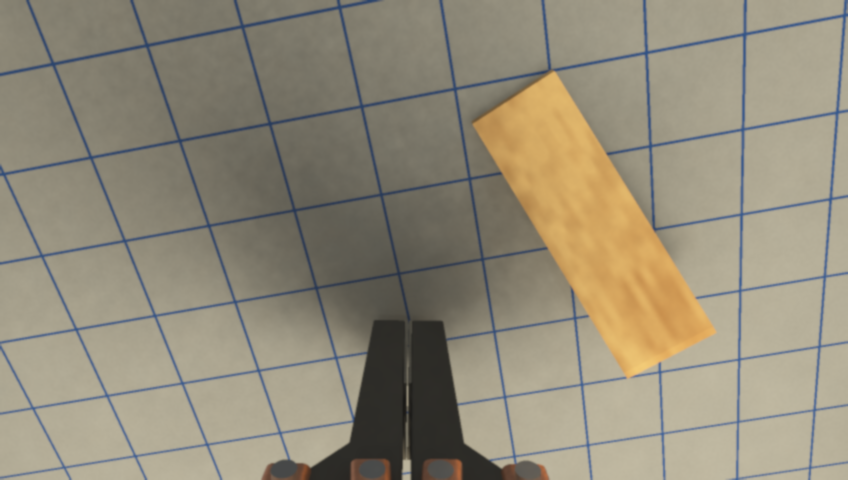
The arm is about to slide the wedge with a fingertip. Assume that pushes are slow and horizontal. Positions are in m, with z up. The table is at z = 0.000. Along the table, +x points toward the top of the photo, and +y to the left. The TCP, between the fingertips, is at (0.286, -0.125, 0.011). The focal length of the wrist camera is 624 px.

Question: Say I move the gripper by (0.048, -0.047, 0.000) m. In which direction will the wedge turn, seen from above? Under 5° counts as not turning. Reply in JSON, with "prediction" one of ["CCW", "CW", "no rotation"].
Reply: {"prediction": "CW"}

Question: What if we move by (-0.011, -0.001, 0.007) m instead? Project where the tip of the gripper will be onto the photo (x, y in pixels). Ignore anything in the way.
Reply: (413, 405)
